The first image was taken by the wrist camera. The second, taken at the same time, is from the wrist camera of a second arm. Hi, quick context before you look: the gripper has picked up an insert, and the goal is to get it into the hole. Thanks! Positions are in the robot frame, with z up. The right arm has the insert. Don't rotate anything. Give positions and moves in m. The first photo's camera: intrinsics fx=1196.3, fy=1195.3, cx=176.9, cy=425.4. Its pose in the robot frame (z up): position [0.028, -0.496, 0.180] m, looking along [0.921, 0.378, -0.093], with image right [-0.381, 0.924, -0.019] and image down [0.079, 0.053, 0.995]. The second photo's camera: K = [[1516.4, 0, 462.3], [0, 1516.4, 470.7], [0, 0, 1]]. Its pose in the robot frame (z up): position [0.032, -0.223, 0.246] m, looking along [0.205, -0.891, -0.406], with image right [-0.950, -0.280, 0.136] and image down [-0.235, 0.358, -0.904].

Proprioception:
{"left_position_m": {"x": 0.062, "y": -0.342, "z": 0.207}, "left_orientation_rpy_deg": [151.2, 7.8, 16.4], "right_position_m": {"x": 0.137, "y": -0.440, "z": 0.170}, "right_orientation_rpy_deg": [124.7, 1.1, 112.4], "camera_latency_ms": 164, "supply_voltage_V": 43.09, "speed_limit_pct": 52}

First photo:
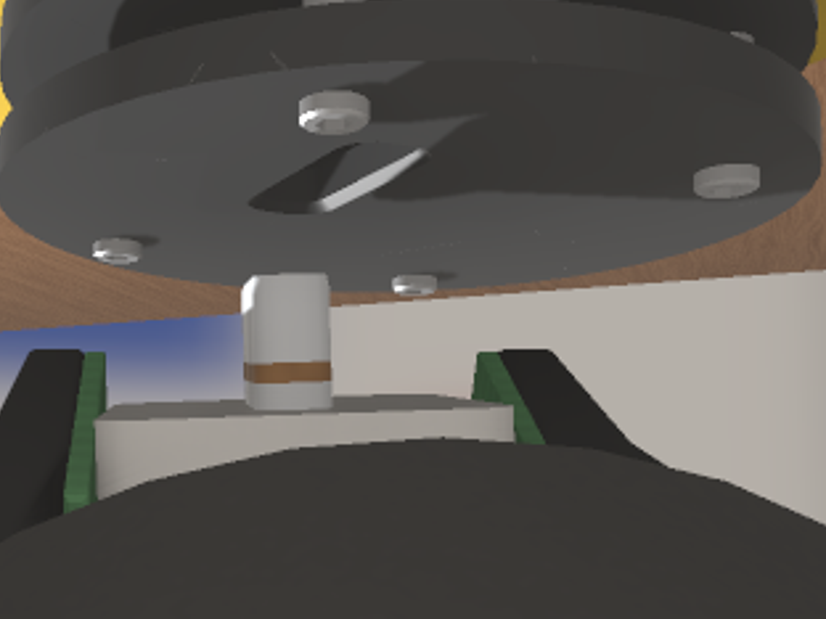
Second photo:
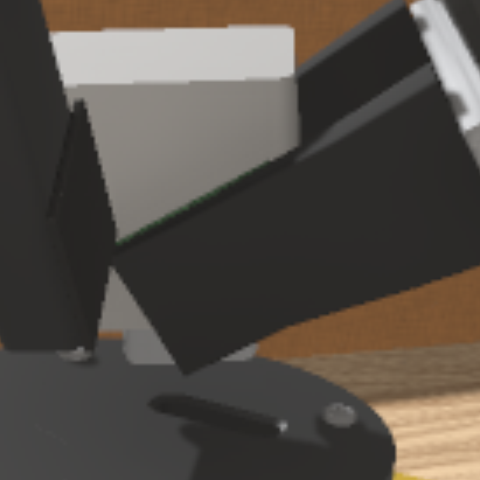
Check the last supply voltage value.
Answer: 43.09 V

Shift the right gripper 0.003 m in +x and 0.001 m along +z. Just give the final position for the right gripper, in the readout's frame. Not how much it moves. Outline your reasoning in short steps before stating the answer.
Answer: Now at {"x": 0.137, "y": -0.440, "z": 0.170}
Move by {"x": 0.003, "y": 0.000, "z": 0.001}
x: 0.137 + 0.003 = 0.140
y: -0.440 + 0.000 = -0.440
z: 0.170 + 0.001 = 0.171
=> {"x": 0.140, "y": -0.440, "z": 0.171}

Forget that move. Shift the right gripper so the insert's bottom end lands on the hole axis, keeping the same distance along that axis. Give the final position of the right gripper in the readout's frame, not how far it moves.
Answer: {"x": 0.131, "y": -0.438, "z": 0.170}
